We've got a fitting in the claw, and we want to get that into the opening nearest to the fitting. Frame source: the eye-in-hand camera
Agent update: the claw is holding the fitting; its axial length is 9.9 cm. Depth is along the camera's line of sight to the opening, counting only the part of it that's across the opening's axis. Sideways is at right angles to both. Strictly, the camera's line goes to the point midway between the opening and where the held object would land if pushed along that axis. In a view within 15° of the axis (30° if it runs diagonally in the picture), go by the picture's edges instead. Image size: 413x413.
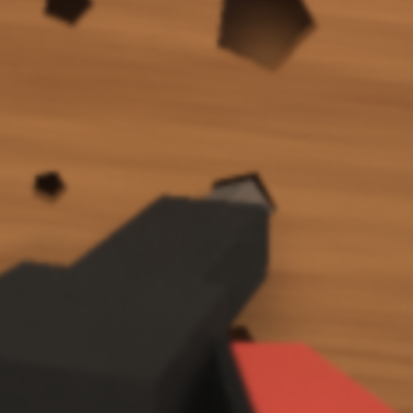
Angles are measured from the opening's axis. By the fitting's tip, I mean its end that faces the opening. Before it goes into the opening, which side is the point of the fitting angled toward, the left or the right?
It's angled toward the right.

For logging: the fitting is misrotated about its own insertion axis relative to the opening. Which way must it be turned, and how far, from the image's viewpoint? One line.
clockwise 5.9 degrees

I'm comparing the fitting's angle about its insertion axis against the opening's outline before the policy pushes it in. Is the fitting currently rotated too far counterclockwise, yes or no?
Yes.

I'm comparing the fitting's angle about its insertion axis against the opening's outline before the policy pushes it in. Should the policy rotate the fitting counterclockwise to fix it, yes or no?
No.

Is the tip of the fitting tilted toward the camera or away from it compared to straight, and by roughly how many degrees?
Away from the camera, 11.9°

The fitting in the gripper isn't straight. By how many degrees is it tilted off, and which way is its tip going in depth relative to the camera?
11.9°, tip away from the camera

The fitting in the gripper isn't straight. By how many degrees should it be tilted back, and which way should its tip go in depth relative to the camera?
11.9°, tip toward the camera
